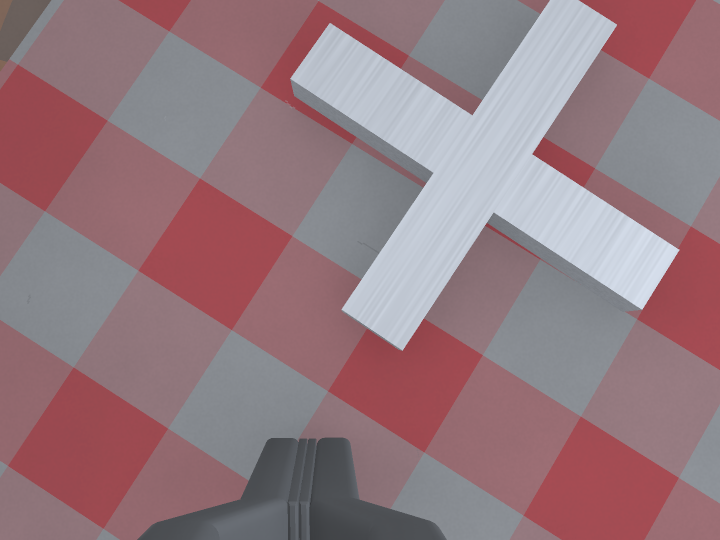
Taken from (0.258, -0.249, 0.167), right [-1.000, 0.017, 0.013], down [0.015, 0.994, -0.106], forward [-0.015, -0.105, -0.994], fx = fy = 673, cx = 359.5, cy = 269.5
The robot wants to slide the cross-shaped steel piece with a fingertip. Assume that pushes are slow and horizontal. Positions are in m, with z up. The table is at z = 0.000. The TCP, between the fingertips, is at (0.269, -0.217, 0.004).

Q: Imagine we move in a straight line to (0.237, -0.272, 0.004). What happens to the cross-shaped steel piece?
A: It slides along with almost no turn.

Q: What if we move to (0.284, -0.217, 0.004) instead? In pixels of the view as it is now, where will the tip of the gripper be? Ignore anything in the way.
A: (242, 482)

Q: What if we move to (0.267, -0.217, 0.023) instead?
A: (312, 500)

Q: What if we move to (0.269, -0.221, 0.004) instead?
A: (308, 464)

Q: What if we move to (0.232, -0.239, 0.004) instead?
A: (461, 383)
